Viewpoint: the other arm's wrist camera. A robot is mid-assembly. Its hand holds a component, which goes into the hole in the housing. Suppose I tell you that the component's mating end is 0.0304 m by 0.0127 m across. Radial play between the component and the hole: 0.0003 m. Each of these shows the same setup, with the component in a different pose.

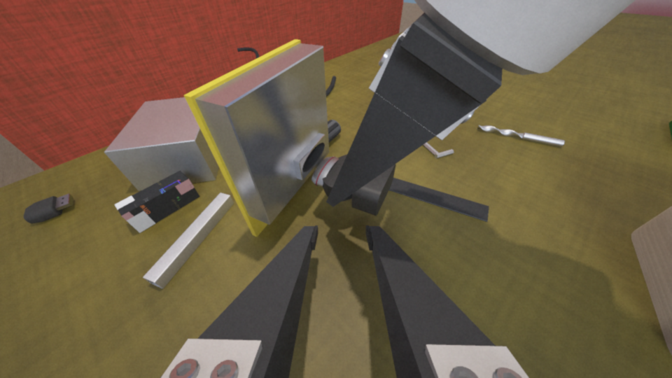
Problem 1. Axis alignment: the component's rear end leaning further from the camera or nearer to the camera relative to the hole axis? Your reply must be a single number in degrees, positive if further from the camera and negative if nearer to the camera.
0.0
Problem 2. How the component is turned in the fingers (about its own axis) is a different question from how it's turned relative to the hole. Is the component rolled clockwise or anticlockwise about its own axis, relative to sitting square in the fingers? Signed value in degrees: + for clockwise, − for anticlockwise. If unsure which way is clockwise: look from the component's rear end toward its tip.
0.0
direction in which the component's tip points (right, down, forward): [-0.89, -0.30, 0.34]

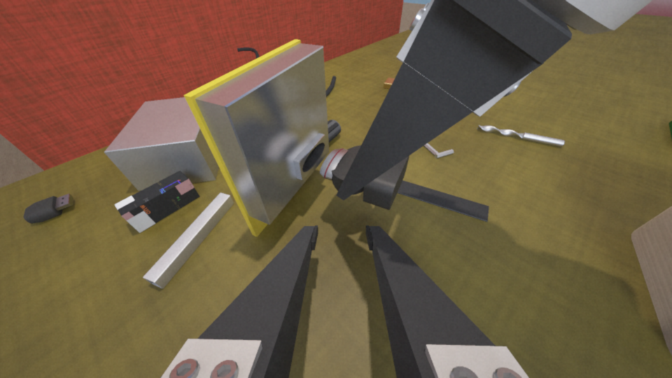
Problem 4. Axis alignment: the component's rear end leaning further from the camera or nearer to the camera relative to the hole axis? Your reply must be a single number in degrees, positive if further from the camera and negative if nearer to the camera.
0.0
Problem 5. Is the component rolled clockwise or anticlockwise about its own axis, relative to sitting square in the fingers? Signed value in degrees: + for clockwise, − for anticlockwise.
0.0
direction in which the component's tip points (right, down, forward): [-0.89, -0.30, 0.34]

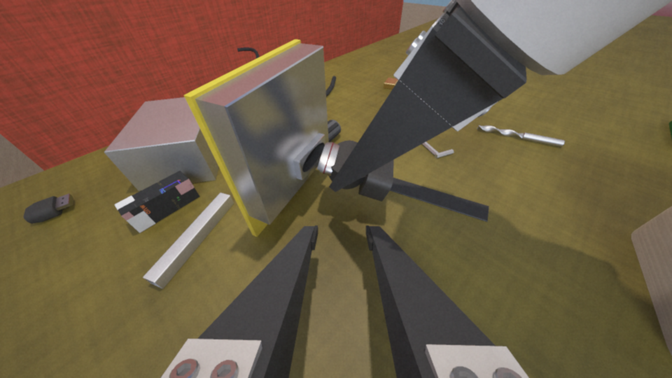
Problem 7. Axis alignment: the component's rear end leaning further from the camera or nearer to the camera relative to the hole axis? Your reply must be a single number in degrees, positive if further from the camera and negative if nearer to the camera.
23.0
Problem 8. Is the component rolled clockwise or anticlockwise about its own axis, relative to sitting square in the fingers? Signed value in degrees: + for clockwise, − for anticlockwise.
2.5
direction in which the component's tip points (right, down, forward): [-0.95, -0.30, -0.05]

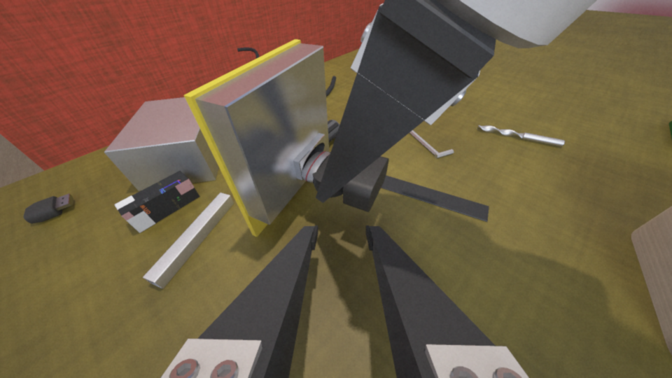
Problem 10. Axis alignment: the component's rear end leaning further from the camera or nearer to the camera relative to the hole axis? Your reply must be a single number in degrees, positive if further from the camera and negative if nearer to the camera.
0.8
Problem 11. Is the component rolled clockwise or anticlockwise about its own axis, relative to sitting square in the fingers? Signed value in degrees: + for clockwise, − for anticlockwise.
0.0
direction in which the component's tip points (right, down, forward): [-0.90, -0.30, 0.33]

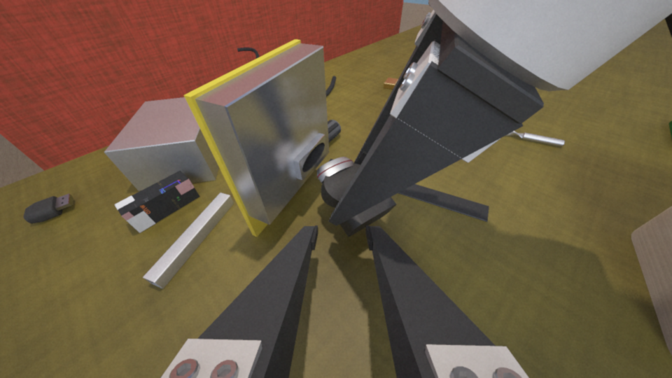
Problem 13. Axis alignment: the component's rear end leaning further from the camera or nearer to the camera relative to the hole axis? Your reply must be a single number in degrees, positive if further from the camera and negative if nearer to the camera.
-7.0
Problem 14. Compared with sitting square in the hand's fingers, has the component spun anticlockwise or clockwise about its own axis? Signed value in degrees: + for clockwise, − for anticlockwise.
-9.1
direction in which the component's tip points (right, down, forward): [-0.54, -0.78, 0.32]

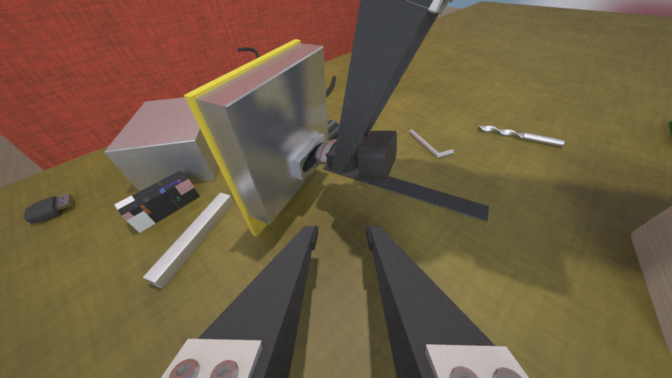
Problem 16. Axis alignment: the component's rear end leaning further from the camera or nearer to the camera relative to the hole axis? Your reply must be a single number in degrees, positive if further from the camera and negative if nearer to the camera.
-2.3
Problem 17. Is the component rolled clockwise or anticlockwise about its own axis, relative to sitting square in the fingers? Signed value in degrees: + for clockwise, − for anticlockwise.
0.0
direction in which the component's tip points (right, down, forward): [-0.91, -0.10, 0.40]

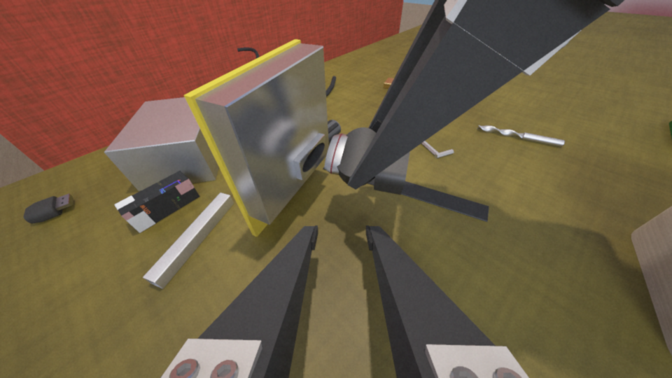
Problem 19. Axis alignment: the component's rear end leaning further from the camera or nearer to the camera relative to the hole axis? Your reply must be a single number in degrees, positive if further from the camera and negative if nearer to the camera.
8.5
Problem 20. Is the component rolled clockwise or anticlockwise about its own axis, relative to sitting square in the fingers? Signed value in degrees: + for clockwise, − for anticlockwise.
-18.9
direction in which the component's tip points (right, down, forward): [-0.96, -0.19, 0.21]

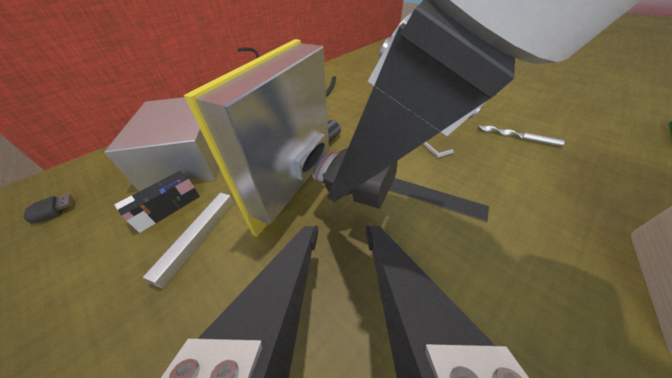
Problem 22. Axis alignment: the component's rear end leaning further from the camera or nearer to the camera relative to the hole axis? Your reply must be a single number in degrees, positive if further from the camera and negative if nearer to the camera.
-4.2
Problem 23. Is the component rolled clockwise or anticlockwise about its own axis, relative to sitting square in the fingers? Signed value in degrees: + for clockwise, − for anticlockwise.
0.0
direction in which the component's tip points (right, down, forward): [-0.88, -0.24, 0.42]
